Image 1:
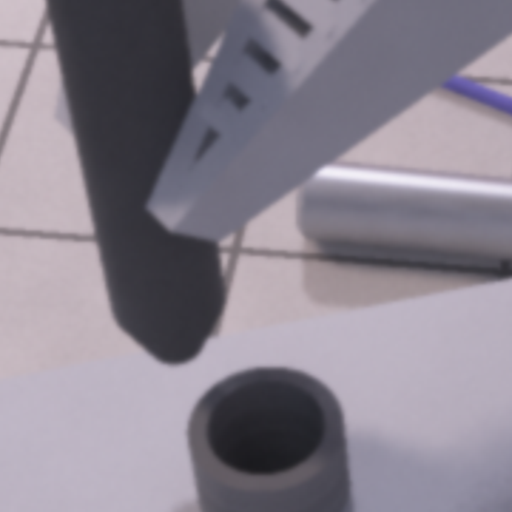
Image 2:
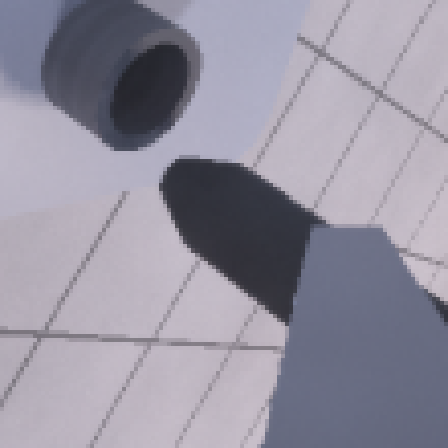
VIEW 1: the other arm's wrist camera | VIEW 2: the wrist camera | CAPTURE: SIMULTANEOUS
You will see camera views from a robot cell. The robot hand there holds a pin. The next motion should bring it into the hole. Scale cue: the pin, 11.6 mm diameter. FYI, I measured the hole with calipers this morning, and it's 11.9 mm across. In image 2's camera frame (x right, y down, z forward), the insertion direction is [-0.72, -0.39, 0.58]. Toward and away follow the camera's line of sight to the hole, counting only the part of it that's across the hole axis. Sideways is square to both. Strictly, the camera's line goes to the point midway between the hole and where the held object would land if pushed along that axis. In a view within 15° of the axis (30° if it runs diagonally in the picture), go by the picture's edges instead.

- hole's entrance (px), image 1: (265, 427)
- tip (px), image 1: (176, 343)
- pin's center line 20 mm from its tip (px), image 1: (152, 210)
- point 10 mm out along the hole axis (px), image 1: (257, 364)
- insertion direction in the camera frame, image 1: [-0.01, 0.65, 0.76]
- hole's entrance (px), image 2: (151, 90)
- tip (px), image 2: (176, 177)
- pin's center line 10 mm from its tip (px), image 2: (235, 219)
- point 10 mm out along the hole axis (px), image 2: (212, 131)
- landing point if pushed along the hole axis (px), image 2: (165, 168)
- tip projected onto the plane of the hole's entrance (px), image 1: (178, 356)
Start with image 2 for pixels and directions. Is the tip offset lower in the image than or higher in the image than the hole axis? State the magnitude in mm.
lower, 6.5 mm
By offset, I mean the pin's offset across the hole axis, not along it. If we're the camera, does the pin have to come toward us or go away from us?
toward us
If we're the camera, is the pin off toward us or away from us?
away from us
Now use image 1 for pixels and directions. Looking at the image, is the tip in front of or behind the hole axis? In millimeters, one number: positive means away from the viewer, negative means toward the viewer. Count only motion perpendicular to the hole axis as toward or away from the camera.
+10.9
